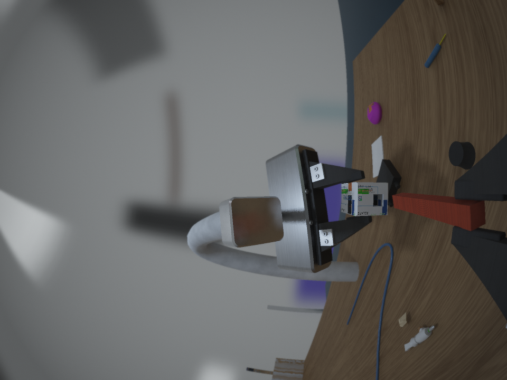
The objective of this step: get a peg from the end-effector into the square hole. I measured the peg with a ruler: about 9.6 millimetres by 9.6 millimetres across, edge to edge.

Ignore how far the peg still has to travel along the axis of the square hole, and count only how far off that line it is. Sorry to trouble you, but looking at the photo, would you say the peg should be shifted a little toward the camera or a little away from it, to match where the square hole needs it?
toward
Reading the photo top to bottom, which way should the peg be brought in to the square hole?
Toward the bottom
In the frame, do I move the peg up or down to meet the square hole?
down
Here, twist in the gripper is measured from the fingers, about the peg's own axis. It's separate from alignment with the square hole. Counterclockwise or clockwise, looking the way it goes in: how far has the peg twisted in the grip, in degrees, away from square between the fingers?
counterclockwise, 13 degrees
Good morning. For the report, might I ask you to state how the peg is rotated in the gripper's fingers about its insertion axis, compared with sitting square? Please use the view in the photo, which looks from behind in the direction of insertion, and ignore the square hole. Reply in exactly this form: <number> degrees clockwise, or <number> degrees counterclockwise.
13 degrees counterclockwise
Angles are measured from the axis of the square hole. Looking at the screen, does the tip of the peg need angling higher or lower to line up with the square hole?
Lower
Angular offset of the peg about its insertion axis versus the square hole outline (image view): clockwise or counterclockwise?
counterclockwise
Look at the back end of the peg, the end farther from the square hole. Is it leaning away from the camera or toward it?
Toward it
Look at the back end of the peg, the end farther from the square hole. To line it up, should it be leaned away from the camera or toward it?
Away
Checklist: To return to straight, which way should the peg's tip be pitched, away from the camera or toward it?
The tip should be pitched 12° toward the camera.
